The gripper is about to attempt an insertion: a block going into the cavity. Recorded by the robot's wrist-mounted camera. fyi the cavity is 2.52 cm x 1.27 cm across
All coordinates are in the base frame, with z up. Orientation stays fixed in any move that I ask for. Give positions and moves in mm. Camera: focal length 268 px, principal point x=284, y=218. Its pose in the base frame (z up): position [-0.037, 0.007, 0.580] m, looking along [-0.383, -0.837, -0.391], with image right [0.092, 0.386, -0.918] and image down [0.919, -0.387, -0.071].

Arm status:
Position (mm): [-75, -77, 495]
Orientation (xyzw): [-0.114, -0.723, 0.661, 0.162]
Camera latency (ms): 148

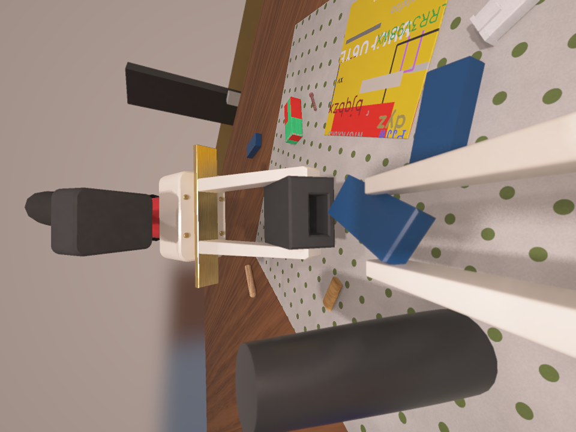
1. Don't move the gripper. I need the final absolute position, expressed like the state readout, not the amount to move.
[-75, -77, 495]

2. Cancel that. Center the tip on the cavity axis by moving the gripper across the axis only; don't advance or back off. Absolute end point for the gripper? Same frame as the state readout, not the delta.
[-66, -81, 500]
